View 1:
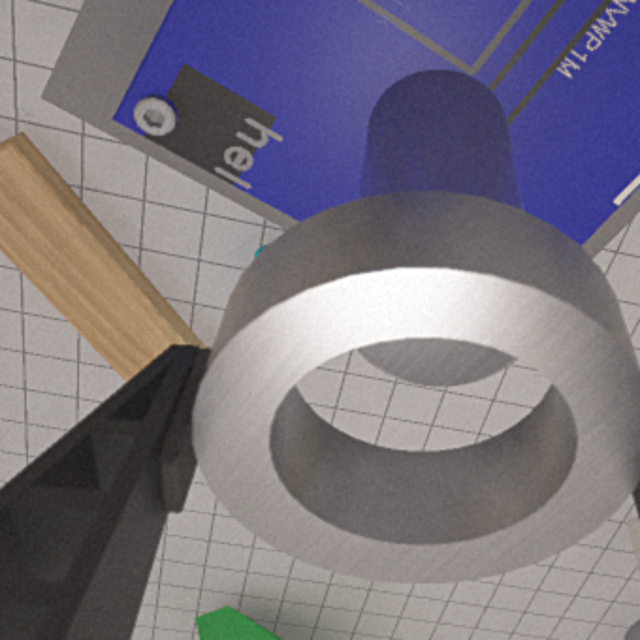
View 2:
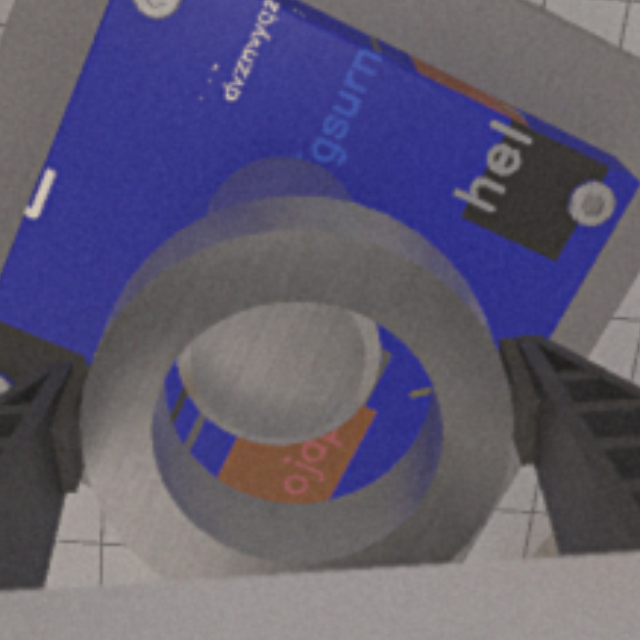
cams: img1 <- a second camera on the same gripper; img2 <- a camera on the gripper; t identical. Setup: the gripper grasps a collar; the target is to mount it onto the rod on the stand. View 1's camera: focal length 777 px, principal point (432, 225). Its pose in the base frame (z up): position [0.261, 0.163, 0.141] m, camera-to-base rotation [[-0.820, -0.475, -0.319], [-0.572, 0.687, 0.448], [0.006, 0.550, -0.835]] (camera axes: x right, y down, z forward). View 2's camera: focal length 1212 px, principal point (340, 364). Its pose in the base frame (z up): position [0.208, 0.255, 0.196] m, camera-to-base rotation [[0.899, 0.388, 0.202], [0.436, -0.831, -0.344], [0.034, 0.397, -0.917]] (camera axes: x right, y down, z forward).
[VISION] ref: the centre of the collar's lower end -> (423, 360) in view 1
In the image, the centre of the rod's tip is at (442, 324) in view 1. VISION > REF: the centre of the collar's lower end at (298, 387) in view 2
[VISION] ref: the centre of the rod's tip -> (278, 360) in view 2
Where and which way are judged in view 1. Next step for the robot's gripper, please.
Shift the collar 2 mm to the right. Then slide it straight on.
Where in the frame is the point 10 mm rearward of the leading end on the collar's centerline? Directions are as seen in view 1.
(423, 437)
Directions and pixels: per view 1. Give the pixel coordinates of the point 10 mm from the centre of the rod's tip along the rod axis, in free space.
(444, 391)
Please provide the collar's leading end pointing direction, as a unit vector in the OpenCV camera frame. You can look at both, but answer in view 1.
[-0.01, -0.55, 0.83]
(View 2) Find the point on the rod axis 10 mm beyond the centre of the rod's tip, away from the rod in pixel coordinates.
(277, 399)
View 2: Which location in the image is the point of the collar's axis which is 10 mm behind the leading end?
(297, 430)
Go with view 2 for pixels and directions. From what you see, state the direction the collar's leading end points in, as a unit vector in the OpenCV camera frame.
[-0.03, -0.39, 0.92]
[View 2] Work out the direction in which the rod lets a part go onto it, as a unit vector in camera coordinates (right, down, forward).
[-0.03, -0.40, 0.92]
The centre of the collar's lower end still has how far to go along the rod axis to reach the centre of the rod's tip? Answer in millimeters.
6 mm
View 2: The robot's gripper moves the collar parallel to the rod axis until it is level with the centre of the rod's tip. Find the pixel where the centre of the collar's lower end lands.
(298, 362)
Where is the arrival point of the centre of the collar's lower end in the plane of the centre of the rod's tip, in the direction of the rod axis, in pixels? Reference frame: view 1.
(423, 320)
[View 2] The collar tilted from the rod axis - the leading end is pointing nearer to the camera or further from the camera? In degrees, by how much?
0 degrees
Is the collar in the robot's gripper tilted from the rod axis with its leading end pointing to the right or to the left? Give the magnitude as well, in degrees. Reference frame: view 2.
0 degrees
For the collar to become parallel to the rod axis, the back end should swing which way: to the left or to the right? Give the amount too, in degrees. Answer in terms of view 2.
0 degrees
